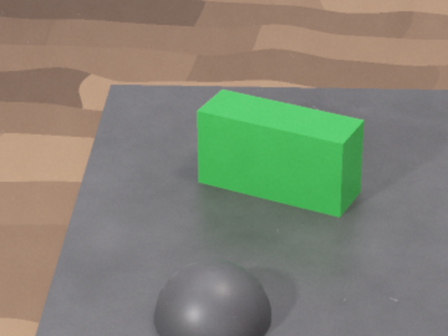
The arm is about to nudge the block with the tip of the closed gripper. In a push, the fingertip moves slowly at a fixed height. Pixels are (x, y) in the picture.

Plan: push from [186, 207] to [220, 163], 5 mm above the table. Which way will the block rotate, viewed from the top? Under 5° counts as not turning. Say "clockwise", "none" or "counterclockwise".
clockwise

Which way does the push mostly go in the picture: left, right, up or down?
up
